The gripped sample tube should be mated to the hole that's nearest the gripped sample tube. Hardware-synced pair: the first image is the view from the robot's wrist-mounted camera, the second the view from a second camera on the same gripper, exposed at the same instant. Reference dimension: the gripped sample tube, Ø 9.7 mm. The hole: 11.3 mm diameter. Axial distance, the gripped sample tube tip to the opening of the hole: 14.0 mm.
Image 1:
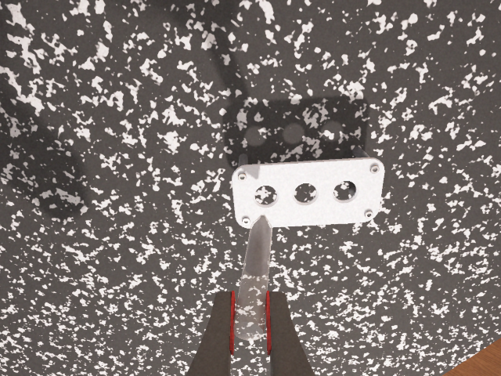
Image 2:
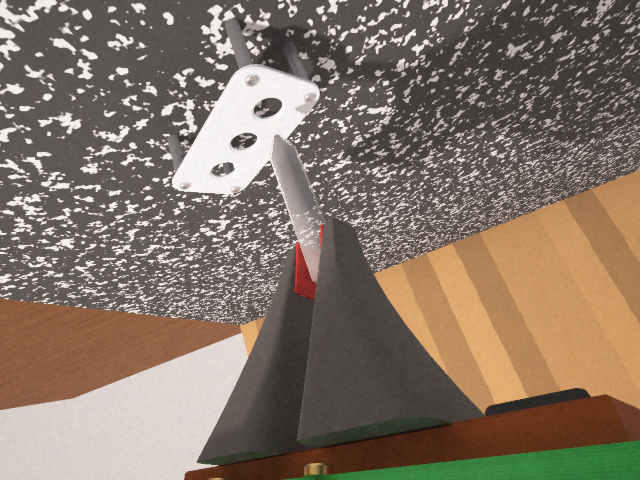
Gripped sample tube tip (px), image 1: (263, 216)
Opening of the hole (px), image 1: (265, 196)
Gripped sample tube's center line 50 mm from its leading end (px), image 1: (250, 311)
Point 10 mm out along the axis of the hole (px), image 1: (266, 206)
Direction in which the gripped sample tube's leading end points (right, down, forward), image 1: [0.12, -0.54, 0.83]
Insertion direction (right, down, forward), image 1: [0.00, -0.45, 0.89]
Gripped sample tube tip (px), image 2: (276, 135)
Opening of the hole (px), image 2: (268, 110)
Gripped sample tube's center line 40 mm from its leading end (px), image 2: (310, 226)
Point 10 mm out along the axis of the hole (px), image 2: (276, 131)
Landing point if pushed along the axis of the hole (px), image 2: (265, 104)
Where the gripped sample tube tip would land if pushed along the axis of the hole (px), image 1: (262, 201)

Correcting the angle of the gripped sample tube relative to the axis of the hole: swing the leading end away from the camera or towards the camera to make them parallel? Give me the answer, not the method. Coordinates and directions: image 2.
Towards

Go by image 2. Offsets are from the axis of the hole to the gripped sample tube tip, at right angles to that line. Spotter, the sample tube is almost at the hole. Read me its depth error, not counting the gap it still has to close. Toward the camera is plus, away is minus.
+3.4 mm

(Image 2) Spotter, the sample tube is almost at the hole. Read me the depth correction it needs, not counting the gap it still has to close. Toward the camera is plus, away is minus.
-3.4 mm
